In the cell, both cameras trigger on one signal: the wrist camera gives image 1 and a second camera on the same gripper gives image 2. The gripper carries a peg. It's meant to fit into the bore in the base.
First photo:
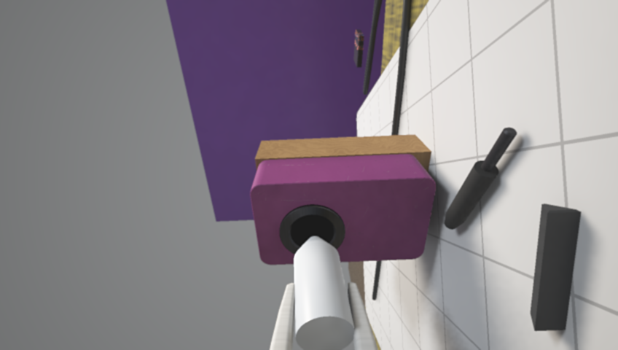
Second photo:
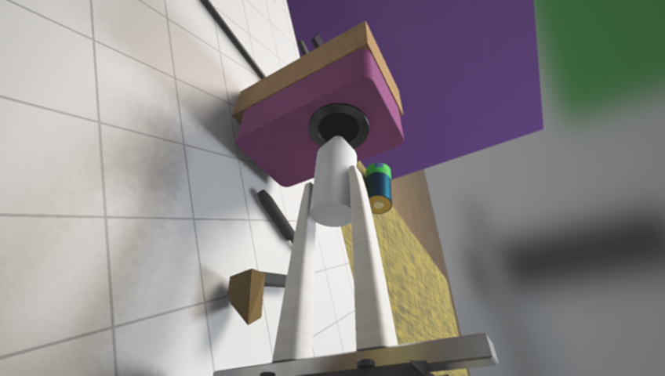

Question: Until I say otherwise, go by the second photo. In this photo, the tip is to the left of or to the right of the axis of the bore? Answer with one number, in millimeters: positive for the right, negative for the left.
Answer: 0
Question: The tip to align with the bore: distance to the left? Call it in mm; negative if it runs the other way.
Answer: 0
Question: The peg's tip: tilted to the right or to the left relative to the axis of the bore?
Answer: Right
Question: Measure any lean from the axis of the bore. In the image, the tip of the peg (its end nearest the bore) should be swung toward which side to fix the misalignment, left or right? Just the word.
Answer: left
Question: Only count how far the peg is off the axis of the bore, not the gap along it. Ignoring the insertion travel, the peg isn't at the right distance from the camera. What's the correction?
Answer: Bring it closer to the camera.
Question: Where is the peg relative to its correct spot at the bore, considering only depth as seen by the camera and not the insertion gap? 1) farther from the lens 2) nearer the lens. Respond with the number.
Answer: 1
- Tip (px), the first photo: [314, 241]
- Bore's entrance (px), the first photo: [312, 234]
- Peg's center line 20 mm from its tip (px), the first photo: [318, 272]
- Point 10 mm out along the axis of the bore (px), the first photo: [312, 247]
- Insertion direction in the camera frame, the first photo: [-0.01, -0.47, 0.88]
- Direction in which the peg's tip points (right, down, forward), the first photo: [-0.06, -0.46, 0.88]
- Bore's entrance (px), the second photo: [338, 130]
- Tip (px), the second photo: [337, 140]
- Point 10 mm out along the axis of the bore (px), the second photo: [338, 142]
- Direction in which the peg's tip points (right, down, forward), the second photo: [0.06, -0.79, 0.62]
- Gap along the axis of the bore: 7 mm
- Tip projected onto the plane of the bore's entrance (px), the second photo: [338, 132]
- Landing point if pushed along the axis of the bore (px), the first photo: [314, 232]
